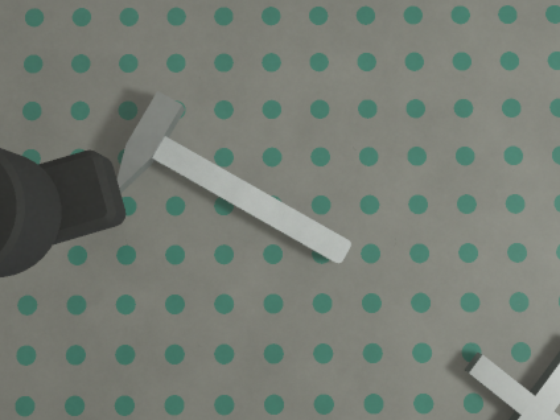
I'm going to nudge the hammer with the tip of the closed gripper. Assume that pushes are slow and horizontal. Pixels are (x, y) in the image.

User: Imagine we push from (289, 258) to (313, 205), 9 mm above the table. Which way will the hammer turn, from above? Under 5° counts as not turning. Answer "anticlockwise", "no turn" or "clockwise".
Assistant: anticlockwise
